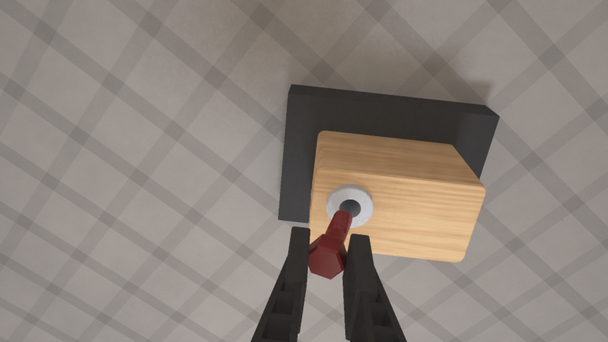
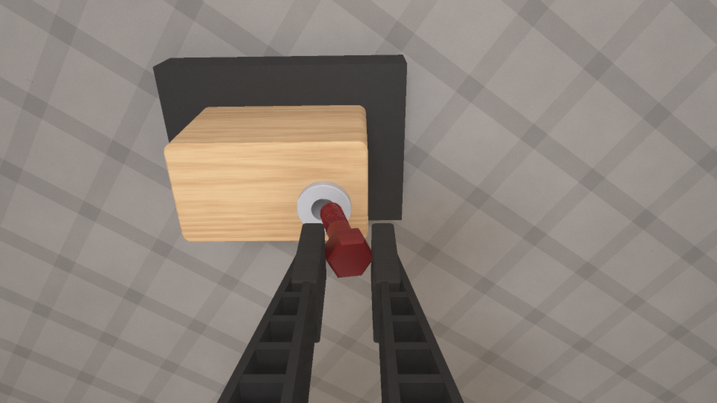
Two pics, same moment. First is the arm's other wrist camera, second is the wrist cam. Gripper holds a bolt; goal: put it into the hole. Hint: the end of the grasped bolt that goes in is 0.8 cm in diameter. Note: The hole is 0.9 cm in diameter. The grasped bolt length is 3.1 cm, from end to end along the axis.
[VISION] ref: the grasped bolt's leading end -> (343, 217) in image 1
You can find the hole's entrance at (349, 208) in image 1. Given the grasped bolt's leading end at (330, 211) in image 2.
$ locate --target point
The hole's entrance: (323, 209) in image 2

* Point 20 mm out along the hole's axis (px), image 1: (352, 237)
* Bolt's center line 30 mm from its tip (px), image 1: (324, 262)
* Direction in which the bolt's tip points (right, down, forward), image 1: [0.30, -0.40, 0.87]
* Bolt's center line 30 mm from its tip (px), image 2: (351, 259)
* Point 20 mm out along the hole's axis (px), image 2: (319, 240)
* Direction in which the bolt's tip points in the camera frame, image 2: [-0.25, -0.43, 0.87]
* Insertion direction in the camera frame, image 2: [0.00, -0.46, 0.89]
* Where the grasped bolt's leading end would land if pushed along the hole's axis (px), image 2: (331, 205)
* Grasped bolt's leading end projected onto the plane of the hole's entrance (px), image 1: (342, 211)
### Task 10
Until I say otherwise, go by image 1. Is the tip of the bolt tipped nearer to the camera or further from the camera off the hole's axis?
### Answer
Further
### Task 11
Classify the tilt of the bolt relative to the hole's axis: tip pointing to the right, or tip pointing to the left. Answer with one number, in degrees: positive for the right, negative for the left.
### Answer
14
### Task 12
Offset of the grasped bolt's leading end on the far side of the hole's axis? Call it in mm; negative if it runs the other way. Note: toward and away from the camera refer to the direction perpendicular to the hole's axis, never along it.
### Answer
1
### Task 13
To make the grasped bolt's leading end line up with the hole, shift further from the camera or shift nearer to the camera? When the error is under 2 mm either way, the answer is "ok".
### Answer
ok
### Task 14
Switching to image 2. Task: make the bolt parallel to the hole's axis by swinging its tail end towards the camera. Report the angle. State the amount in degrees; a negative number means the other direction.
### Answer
-3
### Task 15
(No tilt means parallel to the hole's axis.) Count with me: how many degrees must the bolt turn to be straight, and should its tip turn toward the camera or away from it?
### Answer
3 degrees, toward the camera.
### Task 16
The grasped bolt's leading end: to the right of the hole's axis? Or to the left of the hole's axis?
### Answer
Right
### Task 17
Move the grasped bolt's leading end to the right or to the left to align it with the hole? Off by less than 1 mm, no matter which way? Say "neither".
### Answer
Left
